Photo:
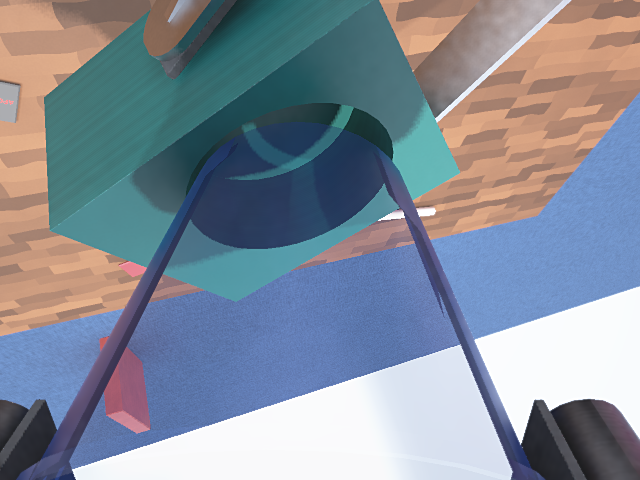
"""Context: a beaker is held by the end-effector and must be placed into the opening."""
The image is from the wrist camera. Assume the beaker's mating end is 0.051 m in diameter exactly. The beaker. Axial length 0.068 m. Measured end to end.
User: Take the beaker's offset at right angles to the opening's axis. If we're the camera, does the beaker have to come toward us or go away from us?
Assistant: away from us
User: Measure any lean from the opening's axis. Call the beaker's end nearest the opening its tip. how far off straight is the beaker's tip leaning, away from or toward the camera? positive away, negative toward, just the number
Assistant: +15°
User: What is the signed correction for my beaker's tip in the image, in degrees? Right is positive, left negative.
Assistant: -16°
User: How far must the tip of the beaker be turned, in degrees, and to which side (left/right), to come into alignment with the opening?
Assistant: 16 degrees, left
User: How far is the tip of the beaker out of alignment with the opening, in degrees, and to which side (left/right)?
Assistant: 16 degrees, right
